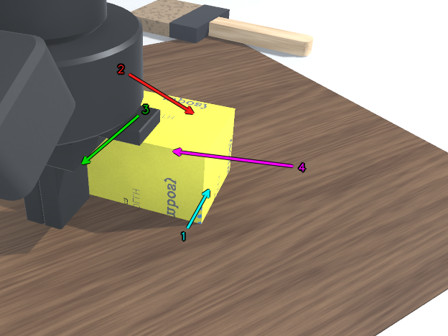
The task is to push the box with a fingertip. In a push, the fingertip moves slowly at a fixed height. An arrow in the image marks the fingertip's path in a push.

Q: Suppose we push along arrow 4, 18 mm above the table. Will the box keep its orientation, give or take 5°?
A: Yes
